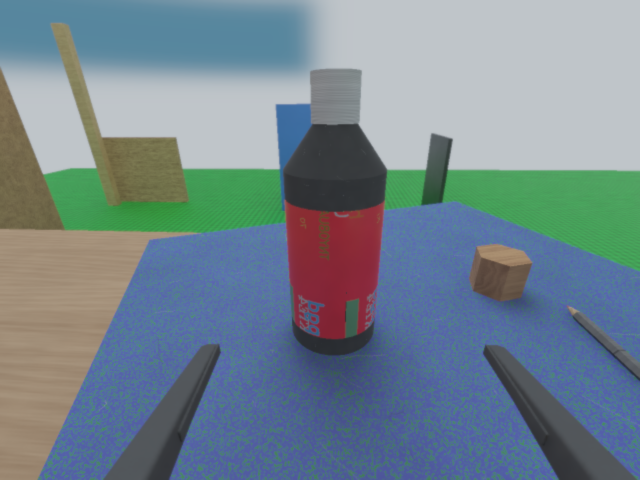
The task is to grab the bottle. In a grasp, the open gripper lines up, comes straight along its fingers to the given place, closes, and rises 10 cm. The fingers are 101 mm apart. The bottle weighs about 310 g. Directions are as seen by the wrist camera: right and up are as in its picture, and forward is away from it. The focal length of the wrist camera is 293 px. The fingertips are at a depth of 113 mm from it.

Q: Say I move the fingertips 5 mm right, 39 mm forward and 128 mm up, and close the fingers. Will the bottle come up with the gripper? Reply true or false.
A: false

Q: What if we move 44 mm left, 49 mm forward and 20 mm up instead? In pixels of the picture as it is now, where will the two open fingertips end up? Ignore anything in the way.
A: (171, 278) and (353, 278)

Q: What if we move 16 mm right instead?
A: (262, 347) and (526, 348)

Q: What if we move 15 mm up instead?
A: (220, 308) and (483, 308)

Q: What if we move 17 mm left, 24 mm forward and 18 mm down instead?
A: (201, 367) and (417, 368)
